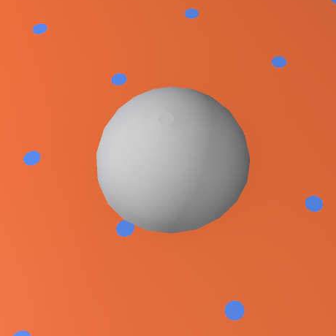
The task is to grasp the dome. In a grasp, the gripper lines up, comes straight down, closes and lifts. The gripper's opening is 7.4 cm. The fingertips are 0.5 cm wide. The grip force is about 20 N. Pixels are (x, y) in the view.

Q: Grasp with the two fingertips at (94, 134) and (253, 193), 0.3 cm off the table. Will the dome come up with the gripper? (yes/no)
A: yes
